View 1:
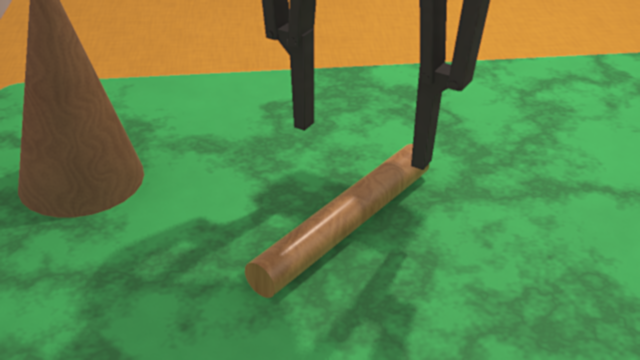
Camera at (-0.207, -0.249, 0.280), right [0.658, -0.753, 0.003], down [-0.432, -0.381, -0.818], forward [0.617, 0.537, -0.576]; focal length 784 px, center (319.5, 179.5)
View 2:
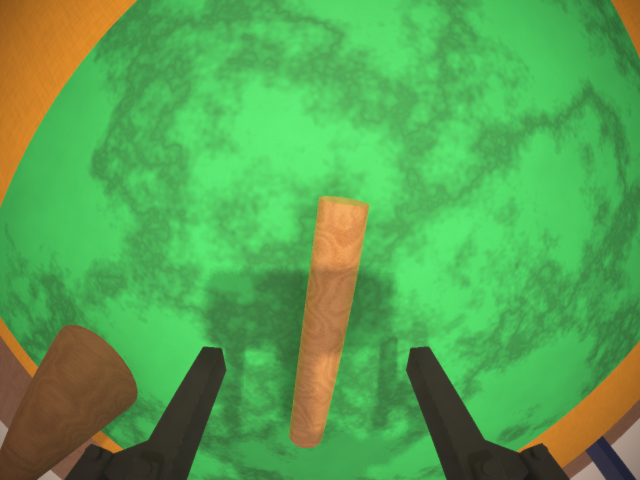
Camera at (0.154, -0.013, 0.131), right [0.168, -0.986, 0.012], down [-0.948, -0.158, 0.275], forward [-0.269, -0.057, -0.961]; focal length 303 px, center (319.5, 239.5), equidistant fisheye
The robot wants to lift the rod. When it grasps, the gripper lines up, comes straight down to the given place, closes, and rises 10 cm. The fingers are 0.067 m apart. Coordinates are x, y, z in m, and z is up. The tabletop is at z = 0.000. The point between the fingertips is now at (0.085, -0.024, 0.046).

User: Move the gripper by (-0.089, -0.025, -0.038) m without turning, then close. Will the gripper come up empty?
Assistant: No.

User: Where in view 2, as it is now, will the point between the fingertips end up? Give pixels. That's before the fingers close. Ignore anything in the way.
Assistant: (332, 434)

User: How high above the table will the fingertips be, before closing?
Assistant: 0.008 m
